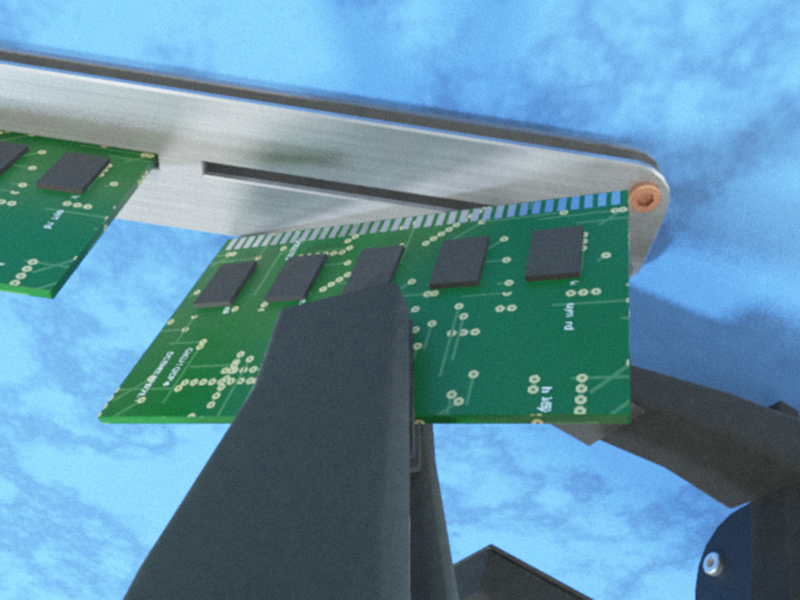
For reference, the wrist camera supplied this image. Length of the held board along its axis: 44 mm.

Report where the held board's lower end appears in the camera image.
(405, 220)
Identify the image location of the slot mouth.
(409, 200)
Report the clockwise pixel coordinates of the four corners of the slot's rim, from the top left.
(205, 162), (611, 224), (606, 237), (206, 176)
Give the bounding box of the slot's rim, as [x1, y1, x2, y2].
[205, 162, 611, 237]
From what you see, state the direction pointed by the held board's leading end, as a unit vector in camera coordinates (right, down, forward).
[0.24, -0.65, 0.72]
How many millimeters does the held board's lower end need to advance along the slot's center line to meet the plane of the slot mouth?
6.8 mm
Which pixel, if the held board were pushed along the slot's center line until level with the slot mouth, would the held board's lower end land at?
(408, 200)
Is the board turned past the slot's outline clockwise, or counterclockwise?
counterclockwise
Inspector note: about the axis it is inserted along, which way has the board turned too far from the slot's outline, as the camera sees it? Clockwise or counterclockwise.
counterclockwise
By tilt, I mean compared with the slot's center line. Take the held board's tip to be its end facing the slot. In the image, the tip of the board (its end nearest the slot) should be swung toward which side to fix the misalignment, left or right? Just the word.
left
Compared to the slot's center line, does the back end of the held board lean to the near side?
no
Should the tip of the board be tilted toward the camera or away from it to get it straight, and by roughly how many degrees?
Away from the camera, 4.0°
